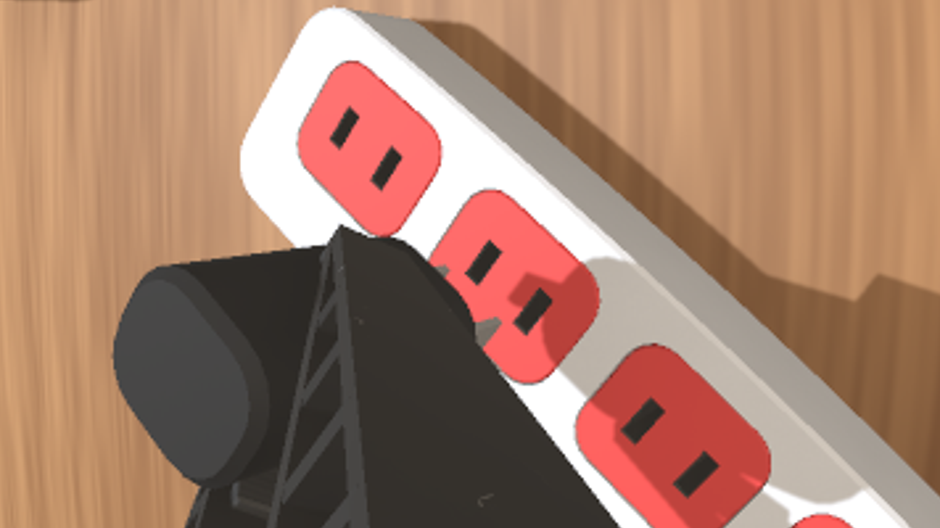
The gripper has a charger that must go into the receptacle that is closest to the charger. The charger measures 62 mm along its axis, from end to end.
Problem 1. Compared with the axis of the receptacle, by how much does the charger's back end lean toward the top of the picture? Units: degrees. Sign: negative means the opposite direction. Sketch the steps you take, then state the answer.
Tip at (464, 306)
50 mm back along its center line: (250, 362)
If it were straight, that would be at (249, 361)
The difference has a component of 0.8 px toward the bottom of the picture
At about 8.01 px/mm, that's 0.8 / 8.01 = 0.1 mm
Its back end leans asin(0.1 / 50) = 0° that way
Answer: 0
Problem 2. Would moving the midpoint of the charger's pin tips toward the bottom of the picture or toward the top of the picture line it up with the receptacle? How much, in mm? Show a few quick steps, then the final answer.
Tip at (464, 306), receptacle at (507, 287)
Gap along the axis ≈ 12.1 mm
Pushed straight in, it lands at (500, 296)
Its miss has a component of 7.6 px toward the bottom of the picture
Scale that way ≈ 5.72 px/mm
Offset = 7.6 / 5.72 = 1.3 mm
Answer: 1.3 mm up
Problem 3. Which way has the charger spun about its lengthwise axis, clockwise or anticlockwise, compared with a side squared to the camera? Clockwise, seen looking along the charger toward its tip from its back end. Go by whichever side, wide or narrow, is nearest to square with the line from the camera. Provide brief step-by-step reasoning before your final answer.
Across its tip, its midline runs from (436, 278) to (493, 336)
Square to the camera, that would run from (453, 265) to (475, 348)
So it's rolled about 34° anticlockwise
Answer: anticlockwise
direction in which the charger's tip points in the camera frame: [0.65, -0.05, 0.76]
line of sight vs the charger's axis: 33°
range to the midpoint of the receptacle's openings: 16.8 cm
